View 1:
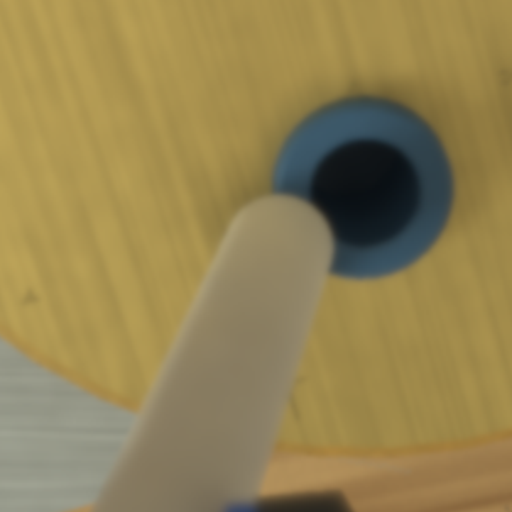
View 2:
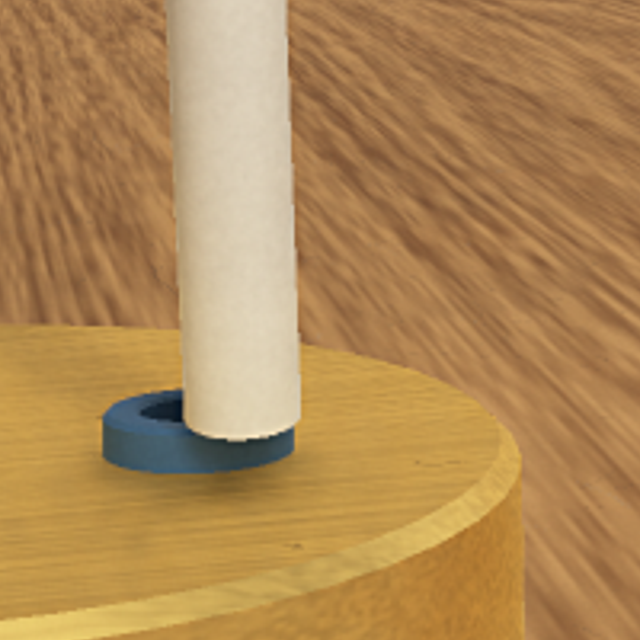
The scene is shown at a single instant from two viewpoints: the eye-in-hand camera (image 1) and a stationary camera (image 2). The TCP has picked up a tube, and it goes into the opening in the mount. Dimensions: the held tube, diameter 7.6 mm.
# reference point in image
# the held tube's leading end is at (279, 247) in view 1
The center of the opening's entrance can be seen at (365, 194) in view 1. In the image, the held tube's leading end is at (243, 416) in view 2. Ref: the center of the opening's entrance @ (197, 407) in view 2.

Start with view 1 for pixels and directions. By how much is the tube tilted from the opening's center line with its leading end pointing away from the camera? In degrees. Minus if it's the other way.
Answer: 3

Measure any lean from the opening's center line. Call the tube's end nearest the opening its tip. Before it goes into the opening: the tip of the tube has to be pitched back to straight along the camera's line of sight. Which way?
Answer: Toward the lens

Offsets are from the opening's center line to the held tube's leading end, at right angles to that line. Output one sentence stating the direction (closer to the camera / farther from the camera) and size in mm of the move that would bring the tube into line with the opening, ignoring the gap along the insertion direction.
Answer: Move it 1.6 mm closer to the camera.

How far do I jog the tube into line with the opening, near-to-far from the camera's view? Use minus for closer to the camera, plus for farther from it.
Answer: -1.6 mm

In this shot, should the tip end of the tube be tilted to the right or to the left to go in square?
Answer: It should be tilted to the left.

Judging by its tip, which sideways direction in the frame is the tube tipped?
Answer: Right
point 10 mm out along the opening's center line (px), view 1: (379, 230)
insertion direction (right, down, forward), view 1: [-0.04, -0.40, 0.92]
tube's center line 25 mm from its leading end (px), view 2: (227, 46)
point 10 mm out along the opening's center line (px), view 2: (193, 260)
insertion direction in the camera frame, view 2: [0.02, 1.00, 0.05]
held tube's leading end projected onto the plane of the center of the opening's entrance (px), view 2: (243, 428)
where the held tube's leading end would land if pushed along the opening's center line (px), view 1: (278, 244)
